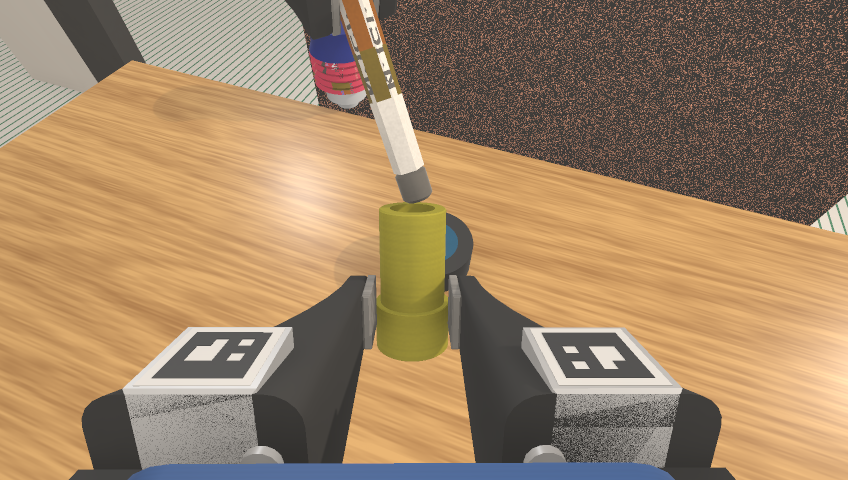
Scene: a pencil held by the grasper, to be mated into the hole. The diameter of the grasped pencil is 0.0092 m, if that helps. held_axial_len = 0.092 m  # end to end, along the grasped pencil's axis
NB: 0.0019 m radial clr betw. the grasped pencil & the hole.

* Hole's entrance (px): (412, 207)
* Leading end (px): (418, 198)
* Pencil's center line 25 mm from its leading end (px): (391, 115)
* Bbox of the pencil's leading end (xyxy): [407, 193, 430, 203]
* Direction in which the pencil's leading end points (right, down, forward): [0.30, 0.87, 0.39]
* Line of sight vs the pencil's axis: 73°
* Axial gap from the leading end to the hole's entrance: 2 mm
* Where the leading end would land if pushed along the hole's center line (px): (418, 205)
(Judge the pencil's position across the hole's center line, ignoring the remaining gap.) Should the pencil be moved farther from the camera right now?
No
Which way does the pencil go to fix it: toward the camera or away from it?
Toward the camera, 4 mm.
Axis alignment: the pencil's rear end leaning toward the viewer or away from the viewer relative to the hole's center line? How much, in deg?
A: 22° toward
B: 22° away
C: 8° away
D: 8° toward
D
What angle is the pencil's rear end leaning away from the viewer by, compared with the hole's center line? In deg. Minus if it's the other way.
-8
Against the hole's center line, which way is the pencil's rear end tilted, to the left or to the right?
Left
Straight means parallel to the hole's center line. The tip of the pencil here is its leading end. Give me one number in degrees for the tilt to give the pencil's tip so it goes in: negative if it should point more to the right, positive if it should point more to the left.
+18°
